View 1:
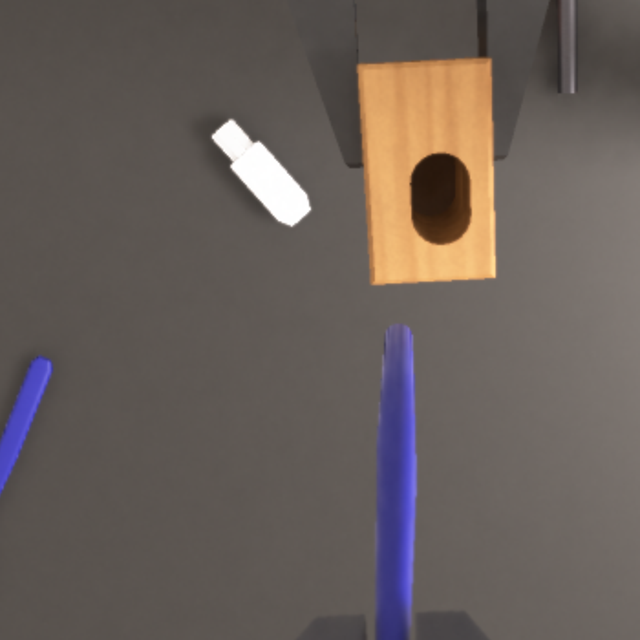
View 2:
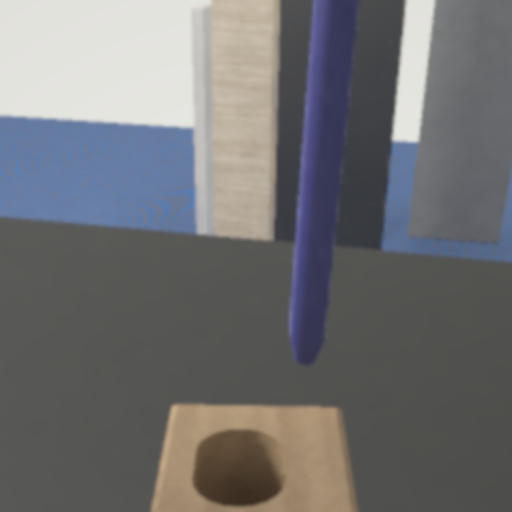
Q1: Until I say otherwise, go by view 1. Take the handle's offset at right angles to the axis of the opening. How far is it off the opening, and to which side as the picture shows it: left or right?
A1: 7.7 mm to the left
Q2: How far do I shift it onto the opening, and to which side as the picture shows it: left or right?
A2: 7.7 mm to the right
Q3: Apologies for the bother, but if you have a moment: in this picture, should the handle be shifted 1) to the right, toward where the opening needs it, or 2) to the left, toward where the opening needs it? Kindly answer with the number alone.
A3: 1
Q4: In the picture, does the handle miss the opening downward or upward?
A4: It misses downward in the picture.
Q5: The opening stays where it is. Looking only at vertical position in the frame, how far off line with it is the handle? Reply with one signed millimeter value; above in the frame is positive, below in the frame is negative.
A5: -27.5 mm
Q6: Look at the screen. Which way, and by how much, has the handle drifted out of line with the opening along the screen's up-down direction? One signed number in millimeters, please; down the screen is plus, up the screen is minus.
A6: +27.5 mm
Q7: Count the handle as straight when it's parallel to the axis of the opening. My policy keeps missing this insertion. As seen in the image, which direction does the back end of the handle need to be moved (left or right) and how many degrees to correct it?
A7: Right, 2 degrees
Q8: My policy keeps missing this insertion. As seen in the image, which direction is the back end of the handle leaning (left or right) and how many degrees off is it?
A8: Left, 2 degrees
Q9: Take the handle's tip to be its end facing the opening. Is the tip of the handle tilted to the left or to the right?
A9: The tip is tilted to the right.
